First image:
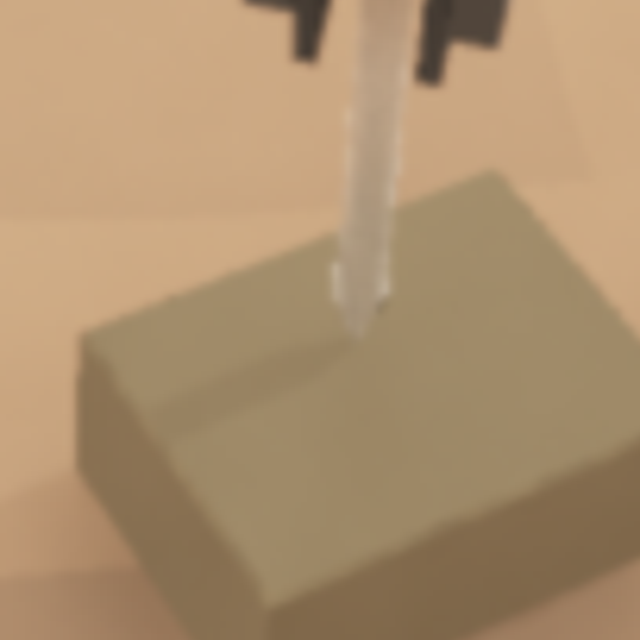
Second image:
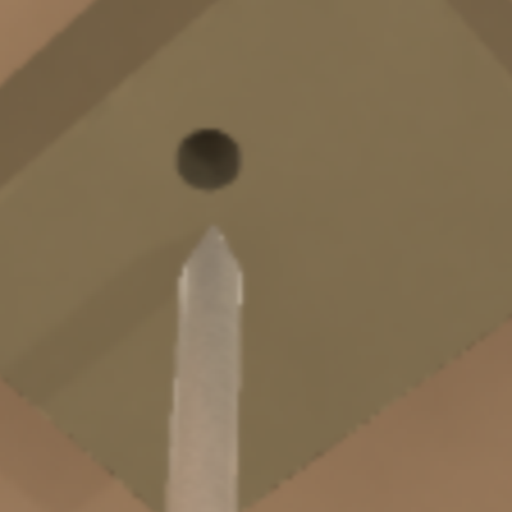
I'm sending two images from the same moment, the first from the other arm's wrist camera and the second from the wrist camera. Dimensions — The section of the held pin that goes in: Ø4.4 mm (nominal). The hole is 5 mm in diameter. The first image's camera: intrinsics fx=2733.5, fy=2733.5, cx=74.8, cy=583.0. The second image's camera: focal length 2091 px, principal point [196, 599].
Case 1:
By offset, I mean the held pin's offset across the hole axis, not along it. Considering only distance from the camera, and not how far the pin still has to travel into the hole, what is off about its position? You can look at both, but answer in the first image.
It is too close to the camera
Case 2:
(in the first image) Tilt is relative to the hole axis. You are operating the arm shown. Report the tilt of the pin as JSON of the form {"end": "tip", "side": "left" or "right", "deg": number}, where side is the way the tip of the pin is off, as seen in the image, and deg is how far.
{"end": "tip", "side": "right", "deg": 2}
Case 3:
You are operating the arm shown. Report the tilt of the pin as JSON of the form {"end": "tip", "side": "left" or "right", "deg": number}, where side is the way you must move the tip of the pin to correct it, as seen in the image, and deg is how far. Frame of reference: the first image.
{"end": "tip", "side": "left", "deg": 2}
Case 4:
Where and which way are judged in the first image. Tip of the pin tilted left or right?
Right
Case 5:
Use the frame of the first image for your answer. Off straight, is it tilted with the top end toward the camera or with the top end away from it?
Top toward
